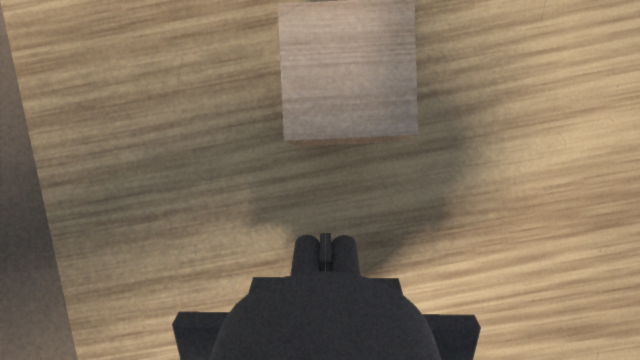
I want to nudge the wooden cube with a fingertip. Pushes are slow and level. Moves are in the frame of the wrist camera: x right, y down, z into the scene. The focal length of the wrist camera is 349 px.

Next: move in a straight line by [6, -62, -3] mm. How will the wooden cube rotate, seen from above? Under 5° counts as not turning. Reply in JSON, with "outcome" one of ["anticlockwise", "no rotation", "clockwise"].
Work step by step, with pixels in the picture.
The push goes from [325, 249] to [340, 104].
In the picture, it goes mostly up.
The center of mass is at [344, 84]. Projected to the push's height, it's at [343, 88].
The push's line passes through the center of mass.
Pushing up, through the center of mass, slides it with almost no turn.
Answer: {"outcome": "no rotation"}
